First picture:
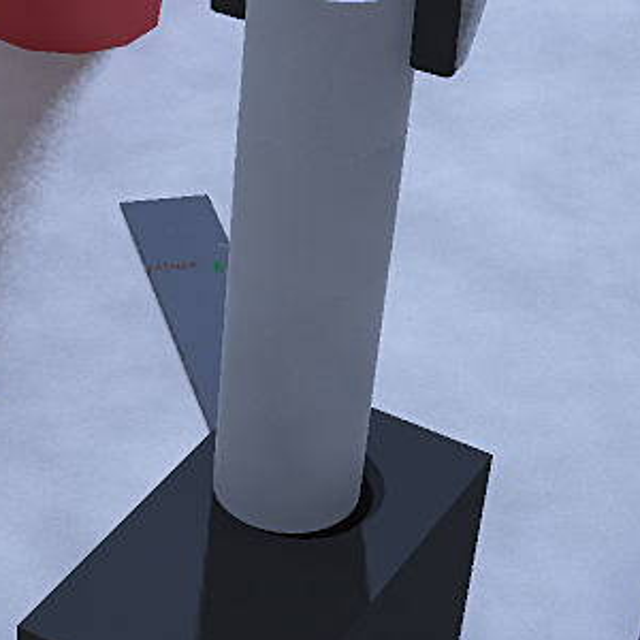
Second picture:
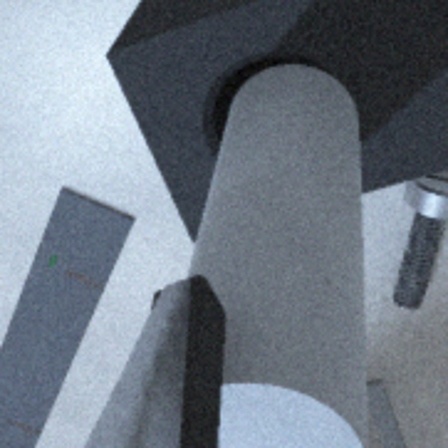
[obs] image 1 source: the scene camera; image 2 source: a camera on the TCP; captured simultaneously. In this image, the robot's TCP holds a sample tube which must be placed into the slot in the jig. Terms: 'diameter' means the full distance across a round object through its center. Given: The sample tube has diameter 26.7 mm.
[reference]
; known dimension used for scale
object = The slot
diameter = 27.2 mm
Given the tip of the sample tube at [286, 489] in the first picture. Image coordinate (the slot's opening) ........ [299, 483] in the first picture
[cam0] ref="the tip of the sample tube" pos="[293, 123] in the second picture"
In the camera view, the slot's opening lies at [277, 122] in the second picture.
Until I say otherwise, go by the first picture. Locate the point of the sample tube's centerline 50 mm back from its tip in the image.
[309, 255]
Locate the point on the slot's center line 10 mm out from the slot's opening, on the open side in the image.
[304, 439]
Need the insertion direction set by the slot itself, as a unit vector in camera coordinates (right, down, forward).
[-0.05, 0.72, 0.69]
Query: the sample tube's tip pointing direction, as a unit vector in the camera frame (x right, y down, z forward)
[-0.05, 0.72, 0.69]
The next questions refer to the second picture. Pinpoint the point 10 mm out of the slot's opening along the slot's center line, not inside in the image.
[274, 142]
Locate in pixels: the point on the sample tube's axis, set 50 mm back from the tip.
[280, 246]
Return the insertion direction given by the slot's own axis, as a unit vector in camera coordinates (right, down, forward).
[0.13, -0.55, 0.83]
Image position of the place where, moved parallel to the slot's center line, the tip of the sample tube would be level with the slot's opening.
[293, 123]
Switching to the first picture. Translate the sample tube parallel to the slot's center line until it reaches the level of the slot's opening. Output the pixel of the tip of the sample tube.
[285, 490]
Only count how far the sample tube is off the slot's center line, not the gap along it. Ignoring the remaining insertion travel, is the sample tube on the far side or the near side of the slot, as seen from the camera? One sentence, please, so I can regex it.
It is on the near side.
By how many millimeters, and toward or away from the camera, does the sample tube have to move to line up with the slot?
2.3 mm away from the camera.
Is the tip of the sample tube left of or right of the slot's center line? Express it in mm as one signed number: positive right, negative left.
-2.4
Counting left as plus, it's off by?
2.4 mm
